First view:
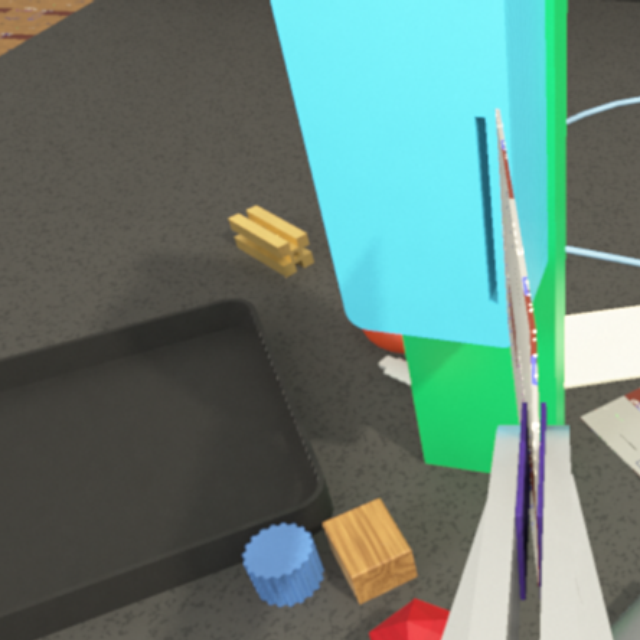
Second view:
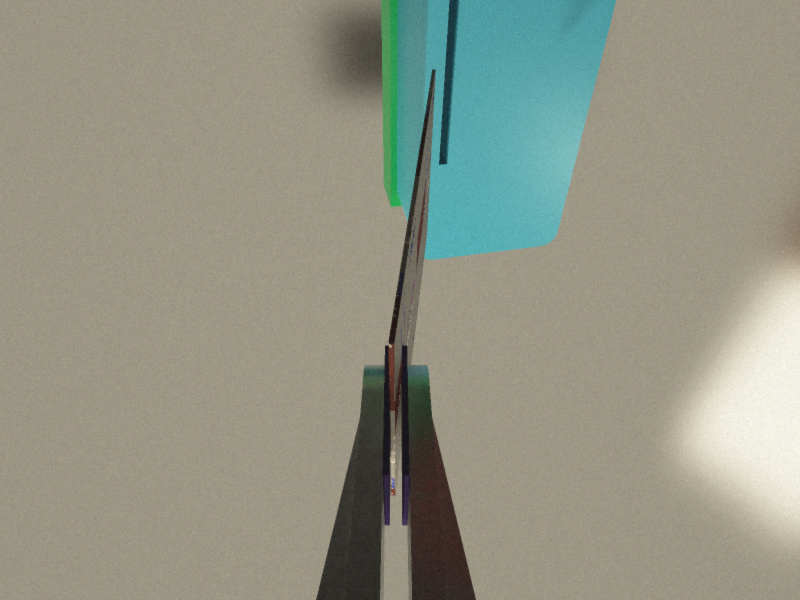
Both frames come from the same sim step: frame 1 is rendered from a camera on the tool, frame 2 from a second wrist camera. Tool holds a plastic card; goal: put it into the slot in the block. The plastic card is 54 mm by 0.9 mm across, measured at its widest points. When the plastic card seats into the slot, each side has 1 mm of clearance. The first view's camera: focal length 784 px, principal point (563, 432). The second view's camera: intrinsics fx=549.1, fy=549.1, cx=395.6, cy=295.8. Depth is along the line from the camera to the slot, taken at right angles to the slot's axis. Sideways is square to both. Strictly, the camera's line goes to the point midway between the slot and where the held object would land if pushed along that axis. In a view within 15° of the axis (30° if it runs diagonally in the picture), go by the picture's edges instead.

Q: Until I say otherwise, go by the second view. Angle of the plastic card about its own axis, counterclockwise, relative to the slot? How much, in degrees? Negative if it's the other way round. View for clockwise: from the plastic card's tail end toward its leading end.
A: 0.4
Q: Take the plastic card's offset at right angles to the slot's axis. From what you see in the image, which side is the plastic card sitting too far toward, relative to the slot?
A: The left
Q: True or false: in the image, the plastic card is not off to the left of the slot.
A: False
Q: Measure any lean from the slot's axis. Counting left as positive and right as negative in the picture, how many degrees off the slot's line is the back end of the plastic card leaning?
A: 17.7°
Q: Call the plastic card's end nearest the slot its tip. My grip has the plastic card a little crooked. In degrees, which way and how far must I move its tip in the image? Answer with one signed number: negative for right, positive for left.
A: 17.7°
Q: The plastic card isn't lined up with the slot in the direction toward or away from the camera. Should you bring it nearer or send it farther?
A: Nearer
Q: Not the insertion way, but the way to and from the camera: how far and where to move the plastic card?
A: 5.6 mm closer to the camera
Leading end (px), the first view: (503, 225)
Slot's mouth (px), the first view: (487, 219)
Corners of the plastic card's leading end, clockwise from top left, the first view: (495, 115), (499, 114), (510, 317), (507, 317)
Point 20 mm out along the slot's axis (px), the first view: (467, 259)
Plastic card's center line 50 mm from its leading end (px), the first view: (519, 345)
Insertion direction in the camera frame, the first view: [0.19, -0.70, 0.69]
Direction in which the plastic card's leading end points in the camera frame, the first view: [-0.12, -0.65, 0.75]
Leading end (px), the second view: (429, 162)
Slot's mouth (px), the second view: (448, 81)
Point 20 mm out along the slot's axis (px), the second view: (467, 110)
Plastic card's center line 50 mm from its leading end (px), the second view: (412, 289)
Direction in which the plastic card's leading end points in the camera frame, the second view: [0.12, -0.73, 0.67]
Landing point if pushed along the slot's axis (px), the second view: (411, 125)
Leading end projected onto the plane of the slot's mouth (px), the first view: (526, 178)
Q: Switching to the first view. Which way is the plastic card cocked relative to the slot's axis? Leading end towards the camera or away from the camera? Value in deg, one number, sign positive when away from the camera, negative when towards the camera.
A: 12.1
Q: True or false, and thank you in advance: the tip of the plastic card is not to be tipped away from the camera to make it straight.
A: True
